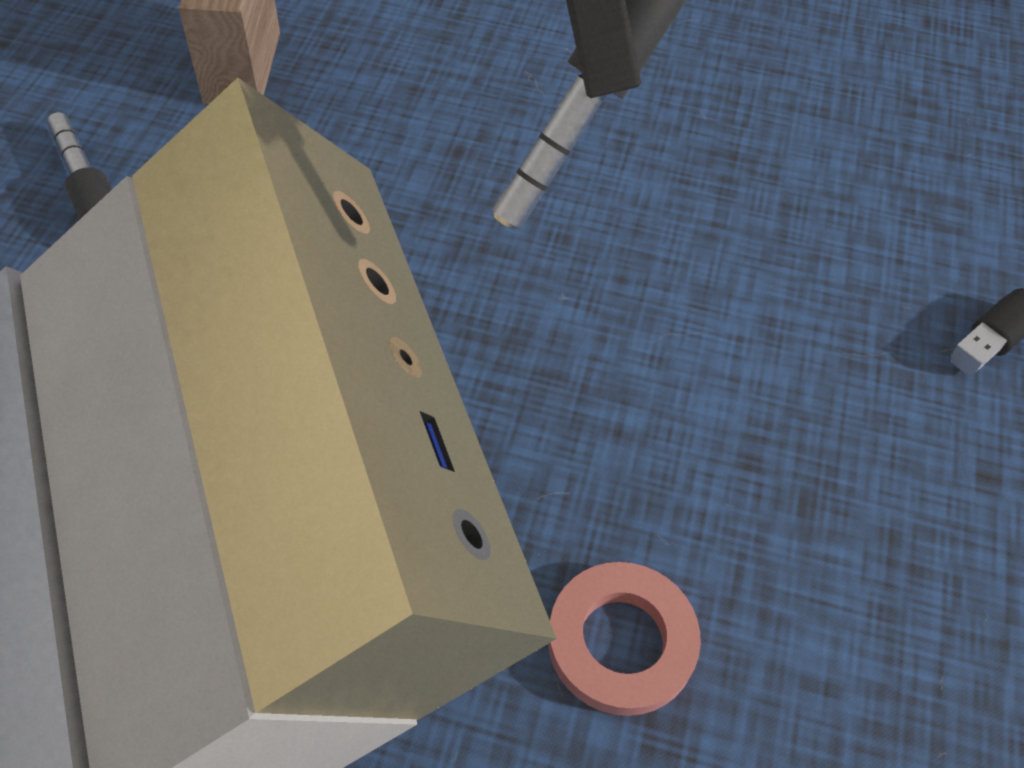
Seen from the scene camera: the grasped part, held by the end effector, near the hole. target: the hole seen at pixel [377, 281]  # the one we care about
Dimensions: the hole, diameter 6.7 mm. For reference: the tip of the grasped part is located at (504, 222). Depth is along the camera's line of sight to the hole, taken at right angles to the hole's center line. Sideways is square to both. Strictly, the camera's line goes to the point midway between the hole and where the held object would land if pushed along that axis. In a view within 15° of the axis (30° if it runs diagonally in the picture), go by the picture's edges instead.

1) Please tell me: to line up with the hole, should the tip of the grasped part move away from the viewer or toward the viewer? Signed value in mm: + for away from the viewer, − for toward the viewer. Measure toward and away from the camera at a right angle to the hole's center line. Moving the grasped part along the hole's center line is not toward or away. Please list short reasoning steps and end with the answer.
Tip at (504, 222), hole at (377, 281)
Gap along the axis ≈ 29.1 mm
Pushed straight in, it lands at (388, 311)
Its miss has a component of 9.8 px toward the viewer
Scale that way ≈ 1.89 px/mm
Offset = 9.8 / 1.89 = 5.2 mm
So: 5.2
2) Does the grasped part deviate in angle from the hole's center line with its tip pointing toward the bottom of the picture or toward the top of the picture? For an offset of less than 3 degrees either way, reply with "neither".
down
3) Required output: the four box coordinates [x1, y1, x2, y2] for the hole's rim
[365, 267, 388, 295]
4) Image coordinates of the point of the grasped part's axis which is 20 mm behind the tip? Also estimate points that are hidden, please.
(563, 129)
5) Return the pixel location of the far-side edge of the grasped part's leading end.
(505, 222)
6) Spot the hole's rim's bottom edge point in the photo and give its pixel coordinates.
(387, 294)
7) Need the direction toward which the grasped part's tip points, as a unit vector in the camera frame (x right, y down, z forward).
[-0.54, 0.80, 0.26]
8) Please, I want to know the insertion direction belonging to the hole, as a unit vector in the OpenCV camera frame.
[-0.77, 0.54, 0.33]
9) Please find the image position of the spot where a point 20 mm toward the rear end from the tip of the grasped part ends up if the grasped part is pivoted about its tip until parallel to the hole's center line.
(590, 156)
